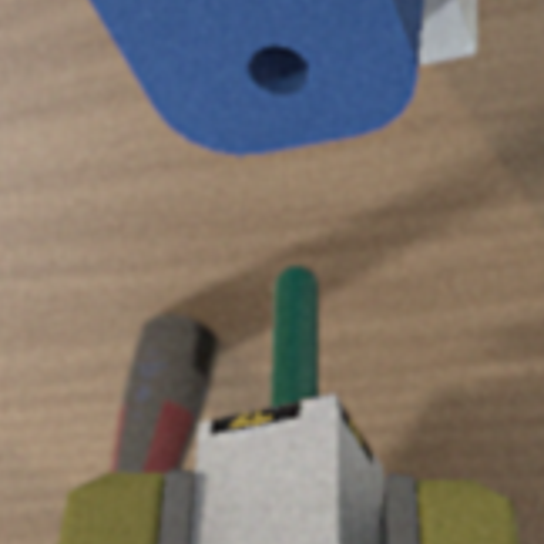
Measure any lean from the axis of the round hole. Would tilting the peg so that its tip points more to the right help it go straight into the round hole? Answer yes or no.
yes
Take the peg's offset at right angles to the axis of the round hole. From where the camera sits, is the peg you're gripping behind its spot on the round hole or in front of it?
Behind
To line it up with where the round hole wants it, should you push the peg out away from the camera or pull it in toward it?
Pull in
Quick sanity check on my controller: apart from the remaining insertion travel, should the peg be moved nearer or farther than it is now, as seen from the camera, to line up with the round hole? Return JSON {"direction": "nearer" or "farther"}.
{"direction": "nearer"}
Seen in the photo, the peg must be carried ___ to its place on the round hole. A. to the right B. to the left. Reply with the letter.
B
